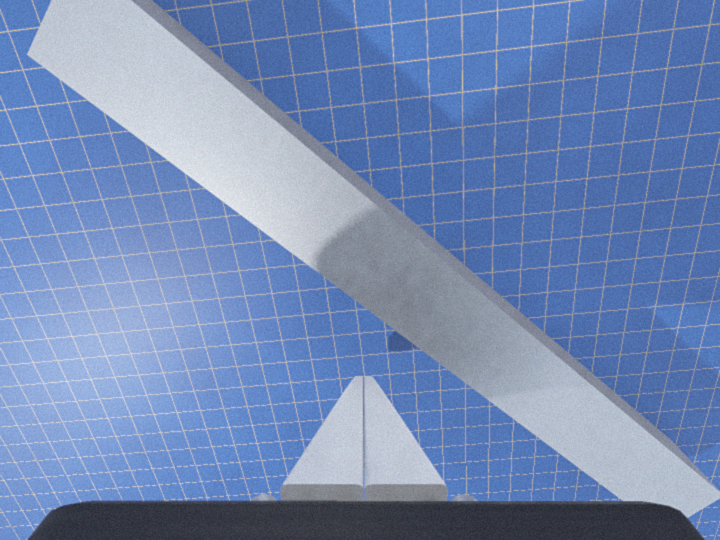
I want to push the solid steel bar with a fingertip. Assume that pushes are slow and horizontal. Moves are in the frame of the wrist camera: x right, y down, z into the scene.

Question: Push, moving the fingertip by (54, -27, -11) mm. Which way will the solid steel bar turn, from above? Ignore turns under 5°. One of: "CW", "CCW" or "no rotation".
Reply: CCW

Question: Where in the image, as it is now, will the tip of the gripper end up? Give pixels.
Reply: (554, 298)

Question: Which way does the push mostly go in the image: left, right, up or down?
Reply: right

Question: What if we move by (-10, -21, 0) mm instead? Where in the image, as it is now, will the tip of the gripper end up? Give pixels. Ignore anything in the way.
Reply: (330, 312)

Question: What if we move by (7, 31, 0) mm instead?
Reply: (384, 479)
